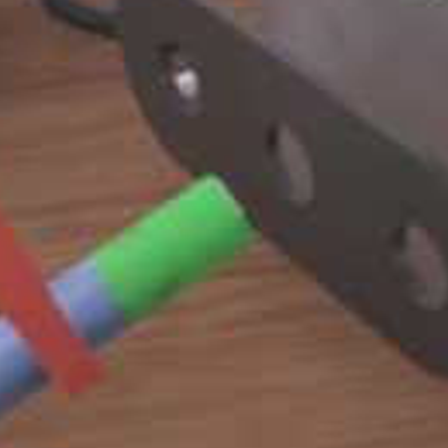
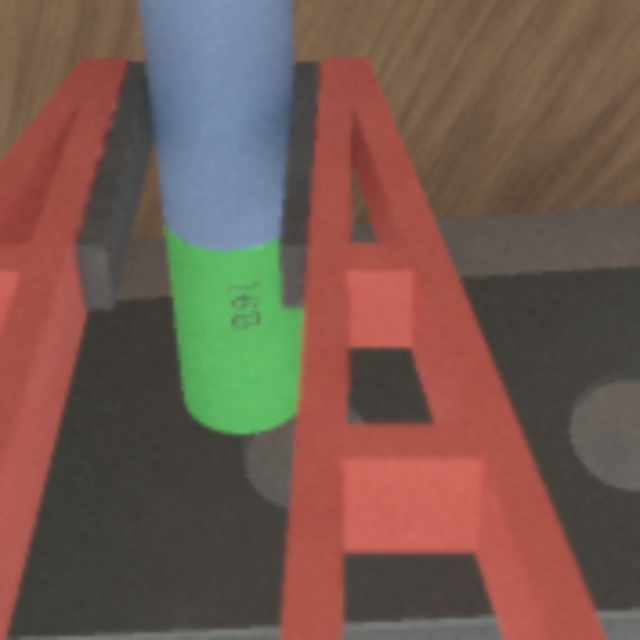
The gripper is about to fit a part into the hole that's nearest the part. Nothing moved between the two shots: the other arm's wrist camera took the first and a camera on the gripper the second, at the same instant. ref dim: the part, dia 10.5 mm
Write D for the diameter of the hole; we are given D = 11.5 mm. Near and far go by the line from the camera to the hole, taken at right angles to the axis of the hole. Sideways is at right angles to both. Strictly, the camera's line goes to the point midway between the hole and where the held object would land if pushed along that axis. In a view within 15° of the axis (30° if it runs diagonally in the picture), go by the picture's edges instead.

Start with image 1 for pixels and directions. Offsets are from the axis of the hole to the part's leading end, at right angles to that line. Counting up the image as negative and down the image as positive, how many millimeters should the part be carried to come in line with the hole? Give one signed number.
-3 mm

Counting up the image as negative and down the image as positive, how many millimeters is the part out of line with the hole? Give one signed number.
+3 mm

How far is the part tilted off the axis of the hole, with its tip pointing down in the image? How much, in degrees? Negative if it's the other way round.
-12

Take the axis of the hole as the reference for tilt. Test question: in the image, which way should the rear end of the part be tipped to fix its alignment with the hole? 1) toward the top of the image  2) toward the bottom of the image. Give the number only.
1

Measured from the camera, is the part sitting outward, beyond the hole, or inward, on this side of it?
Inward

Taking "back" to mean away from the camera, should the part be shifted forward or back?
back

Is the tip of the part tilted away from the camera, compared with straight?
No

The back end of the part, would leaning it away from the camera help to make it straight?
No
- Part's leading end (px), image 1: [233, 207]
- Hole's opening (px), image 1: [288, 163]
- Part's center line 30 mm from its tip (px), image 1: [43, 337]
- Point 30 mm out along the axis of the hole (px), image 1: [92, 240]
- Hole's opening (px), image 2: [305, 447]
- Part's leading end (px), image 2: [246, 391]
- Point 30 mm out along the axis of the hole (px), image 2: [246, 288]
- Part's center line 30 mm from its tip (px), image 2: [223, 93]
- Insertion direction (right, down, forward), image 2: [0.10, 0.57, 0.82]
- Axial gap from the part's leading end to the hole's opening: 11 mm
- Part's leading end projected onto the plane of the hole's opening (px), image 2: [267, 441]
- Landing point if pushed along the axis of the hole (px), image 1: [302, 179]

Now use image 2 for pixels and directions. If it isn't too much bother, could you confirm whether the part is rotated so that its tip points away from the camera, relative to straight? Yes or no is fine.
No

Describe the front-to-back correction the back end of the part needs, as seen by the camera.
Leaning toward the camera
